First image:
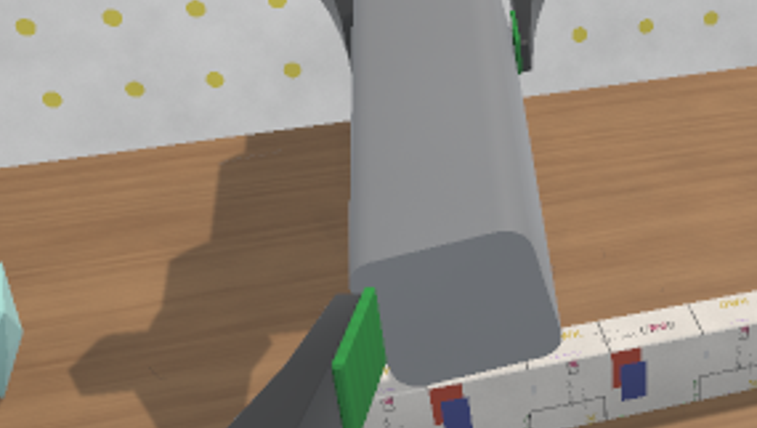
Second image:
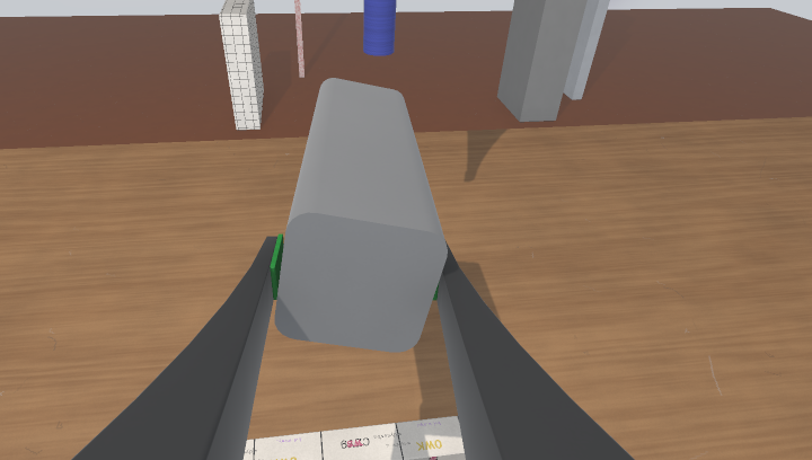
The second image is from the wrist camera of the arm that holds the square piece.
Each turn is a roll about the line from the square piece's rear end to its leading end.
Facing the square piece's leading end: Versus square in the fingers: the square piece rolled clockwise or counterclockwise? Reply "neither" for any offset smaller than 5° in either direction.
Counterclockwise

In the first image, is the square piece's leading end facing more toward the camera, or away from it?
Toward

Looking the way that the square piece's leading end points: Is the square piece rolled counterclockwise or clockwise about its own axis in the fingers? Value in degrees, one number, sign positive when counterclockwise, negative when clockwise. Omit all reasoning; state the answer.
-10

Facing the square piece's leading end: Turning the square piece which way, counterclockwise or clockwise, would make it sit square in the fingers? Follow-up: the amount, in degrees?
Clockwise, 10°
